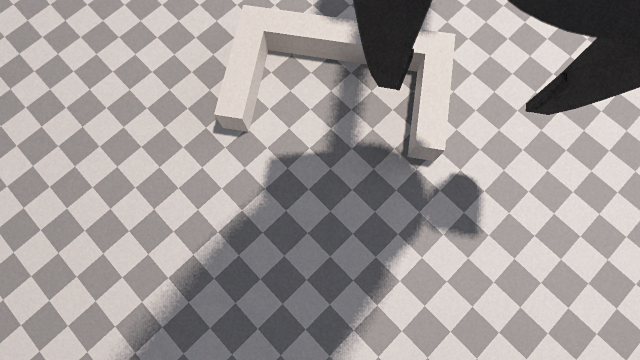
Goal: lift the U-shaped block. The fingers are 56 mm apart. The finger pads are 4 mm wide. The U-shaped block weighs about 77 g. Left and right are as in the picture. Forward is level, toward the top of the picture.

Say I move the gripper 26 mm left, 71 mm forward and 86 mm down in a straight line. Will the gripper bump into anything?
Yes
